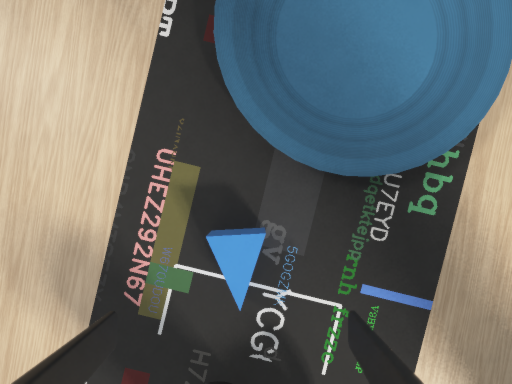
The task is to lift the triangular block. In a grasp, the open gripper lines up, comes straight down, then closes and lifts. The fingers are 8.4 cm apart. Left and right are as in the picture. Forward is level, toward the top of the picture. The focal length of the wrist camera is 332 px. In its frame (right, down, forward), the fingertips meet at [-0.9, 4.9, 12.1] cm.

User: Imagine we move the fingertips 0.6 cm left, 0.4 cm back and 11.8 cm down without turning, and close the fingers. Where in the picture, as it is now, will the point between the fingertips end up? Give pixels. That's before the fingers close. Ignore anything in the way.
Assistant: [236, 263]

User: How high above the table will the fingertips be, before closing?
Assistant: 3.7 cm

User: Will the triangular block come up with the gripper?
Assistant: No.

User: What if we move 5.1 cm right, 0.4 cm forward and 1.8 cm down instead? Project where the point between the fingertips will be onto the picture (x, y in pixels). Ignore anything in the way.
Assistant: [357, 300]

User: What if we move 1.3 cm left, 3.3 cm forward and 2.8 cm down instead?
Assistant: [208, 226]

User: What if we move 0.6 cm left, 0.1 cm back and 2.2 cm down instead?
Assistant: [222, 307]

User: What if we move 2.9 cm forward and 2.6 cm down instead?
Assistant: [236, 237]

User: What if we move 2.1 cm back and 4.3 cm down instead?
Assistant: [239, 332]

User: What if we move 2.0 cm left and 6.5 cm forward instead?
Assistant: [178, 149]

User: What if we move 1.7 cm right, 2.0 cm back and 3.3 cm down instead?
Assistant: [275, 340]
